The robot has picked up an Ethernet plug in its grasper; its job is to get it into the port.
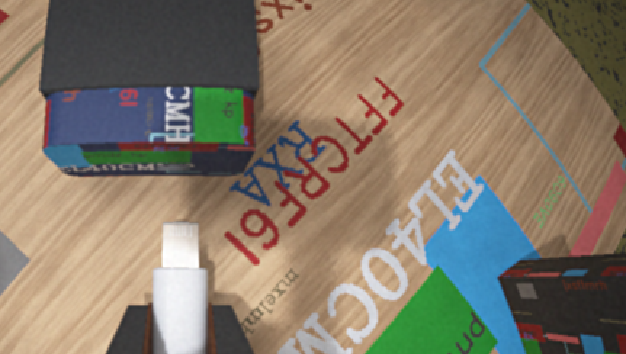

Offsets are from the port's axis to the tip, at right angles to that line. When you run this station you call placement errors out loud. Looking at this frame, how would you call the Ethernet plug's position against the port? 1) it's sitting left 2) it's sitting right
2

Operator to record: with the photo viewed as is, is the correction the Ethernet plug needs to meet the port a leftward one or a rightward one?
Leftward

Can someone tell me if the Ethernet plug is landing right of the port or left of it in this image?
It's landing right of it.

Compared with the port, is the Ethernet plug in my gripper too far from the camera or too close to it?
It's too close to the camera.

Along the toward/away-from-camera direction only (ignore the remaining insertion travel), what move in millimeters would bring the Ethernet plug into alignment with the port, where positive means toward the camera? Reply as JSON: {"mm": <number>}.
{"mm": -2.9}
